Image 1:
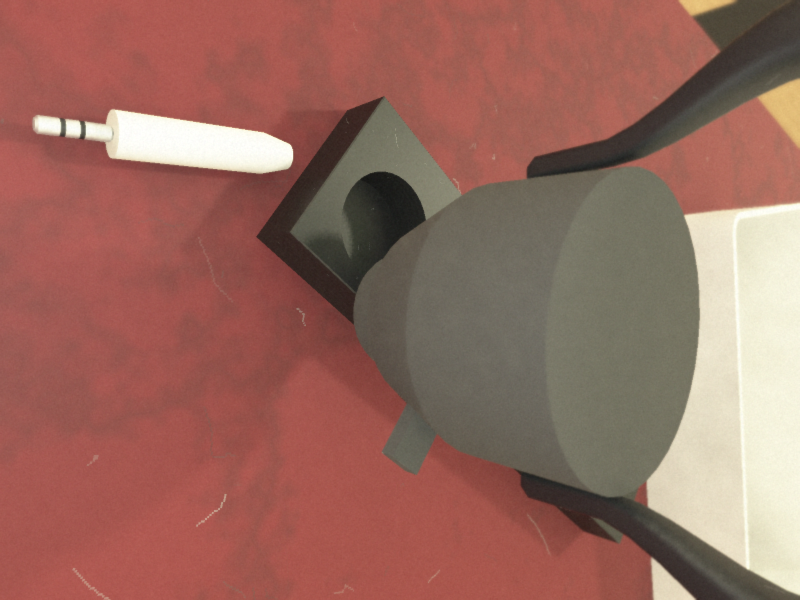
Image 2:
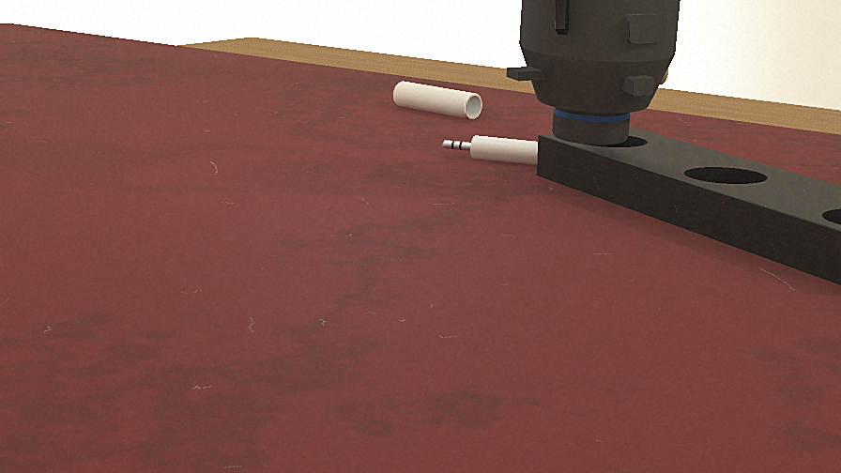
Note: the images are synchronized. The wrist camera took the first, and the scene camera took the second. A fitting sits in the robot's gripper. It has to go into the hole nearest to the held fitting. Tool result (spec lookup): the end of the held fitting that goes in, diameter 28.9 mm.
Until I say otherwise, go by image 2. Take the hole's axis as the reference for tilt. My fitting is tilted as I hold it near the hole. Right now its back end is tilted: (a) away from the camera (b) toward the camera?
b
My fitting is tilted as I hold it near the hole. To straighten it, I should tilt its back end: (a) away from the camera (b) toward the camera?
a
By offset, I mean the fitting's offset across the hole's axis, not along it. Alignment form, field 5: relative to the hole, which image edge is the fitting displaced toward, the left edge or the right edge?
Left edge
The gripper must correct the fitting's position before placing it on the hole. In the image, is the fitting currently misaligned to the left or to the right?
To the left
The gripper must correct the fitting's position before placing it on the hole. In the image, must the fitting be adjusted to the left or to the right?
To the right
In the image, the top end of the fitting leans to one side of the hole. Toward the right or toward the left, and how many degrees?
Toward the right, 2°
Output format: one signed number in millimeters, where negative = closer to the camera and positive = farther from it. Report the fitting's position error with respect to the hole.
-20.2
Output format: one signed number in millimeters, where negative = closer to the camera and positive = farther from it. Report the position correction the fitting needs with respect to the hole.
20.2
